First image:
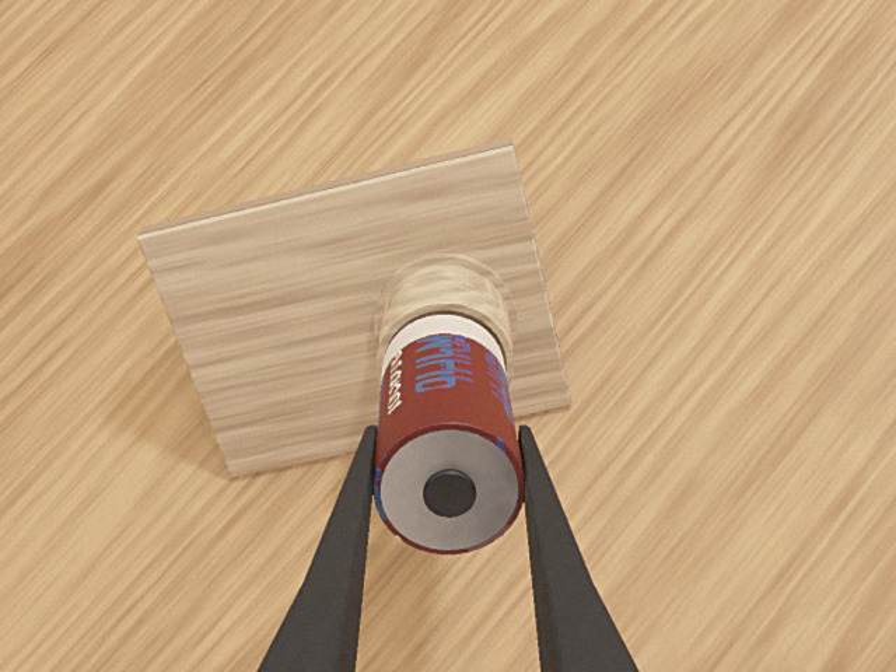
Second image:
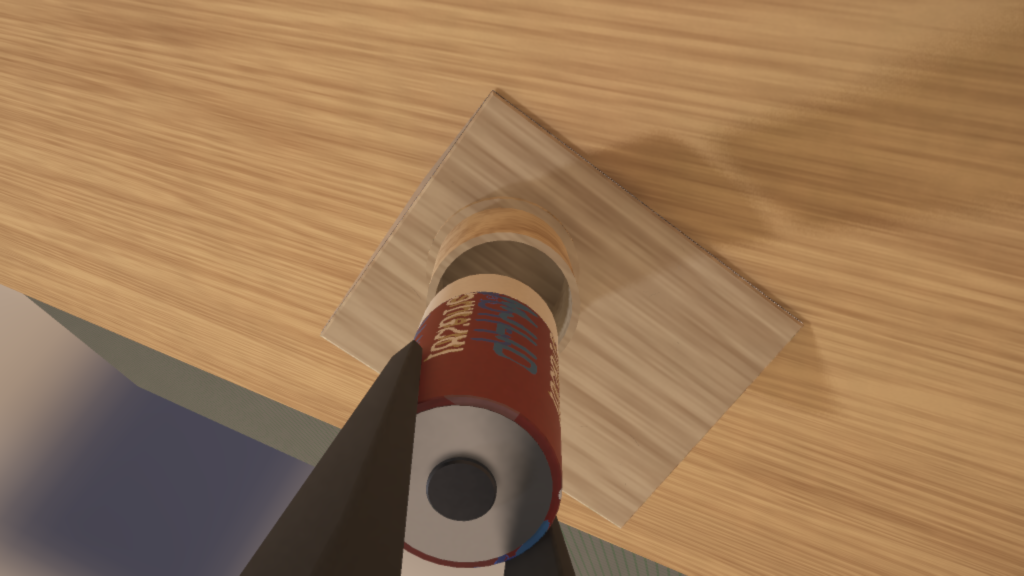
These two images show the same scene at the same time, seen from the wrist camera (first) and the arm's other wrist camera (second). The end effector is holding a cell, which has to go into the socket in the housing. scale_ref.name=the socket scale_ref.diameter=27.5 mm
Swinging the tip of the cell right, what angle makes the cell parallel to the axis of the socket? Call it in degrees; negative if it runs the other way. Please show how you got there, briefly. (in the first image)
Tip at (443, 370)
50 mm back along its center line: (449, 491)
If it were straight, that would be at (442, 505)
The difference has a component of 7.2 px right
At about 5.87 px/mm, that's 7.2 / 5.87 = 1.2 mm
Its back end leans asin(1.2 / 50) = 1° that way, so its tip points left
So: 1
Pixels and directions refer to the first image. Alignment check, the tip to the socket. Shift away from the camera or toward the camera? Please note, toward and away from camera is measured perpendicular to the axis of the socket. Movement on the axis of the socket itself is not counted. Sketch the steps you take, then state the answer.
The first image: tip at (443, 370), socket at (445, 366)
The second image: tip at (488, 338), socket at (503, 307)
Let g be the gap along the axis, d the offset away from the first image's camera, and s the offset to the right in the first image
s ≈ -0.4 mm
In the first image it looks 1.0 mm out along the axis: 0.46 g + 0.89 d = 1.0
In the second image it looks 5.9 mm out along the axis: 0.33 g - 0.59 d - 0.74 s = 5.9
Solving: g = 9.9 mm, d = -4.0 mm
So: away
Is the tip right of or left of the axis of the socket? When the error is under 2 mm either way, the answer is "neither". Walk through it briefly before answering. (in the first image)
Tip at (443, 370), socket at (445, 366)
Gap along the axis ≈ 9.9 mm
Pushed straight in, it lands at (443, 350)
Its miss has a component of 1.7 px left
Scale that way ≈ 4.5 px/mm
Offset = 1.7 / 4.5 = 0.4 mm
So: neither
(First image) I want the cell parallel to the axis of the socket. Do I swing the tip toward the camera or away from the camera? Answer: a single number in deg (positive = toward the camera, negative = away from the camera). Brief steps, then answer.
If it were straight, the cell would be seen about 27° from end-on
It's seen about 24° from end-on
Its back end leans 27 - 24 = 3° toward the camera, so its tip points away from the camera
So: 3
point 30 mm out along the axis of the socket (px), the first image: (444, 435)
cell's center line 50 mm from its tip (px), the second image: (461, 486)
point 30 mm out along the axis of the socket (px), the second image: (504, 367)
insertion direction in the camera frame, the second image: [-0.02, -0.32, 0.95]
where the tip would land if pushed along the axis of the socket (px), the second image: (489, 320)
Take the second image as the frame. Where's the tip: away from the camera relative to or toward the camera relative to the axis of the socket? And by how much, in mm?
away, 2.9 mm
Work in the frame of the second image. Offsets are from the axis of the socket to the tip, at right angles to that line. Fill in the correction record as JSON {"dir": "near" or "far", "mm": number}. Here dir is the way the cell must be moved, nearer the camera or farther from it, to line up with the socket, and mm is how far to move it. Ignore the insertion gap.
{"dir": "near", "mm": 2.9}
